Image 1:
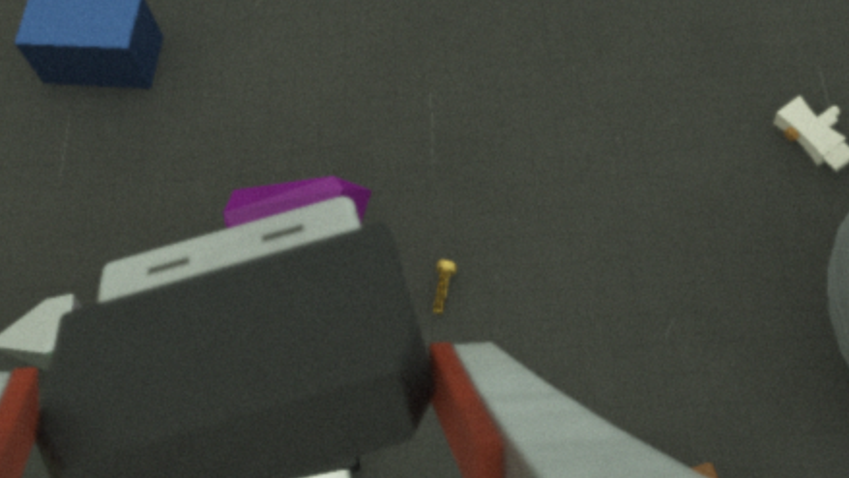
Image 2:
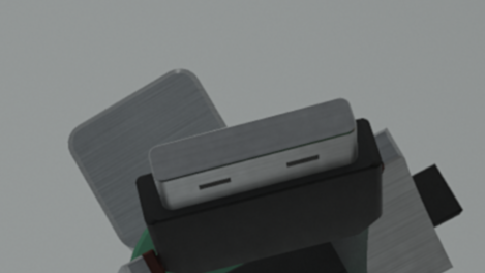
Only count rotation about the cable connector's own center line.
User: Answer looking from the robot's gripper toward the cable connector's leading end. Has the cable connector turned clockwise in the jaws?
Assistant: No
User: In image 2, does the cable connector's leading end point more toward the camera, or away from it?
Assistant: Toward
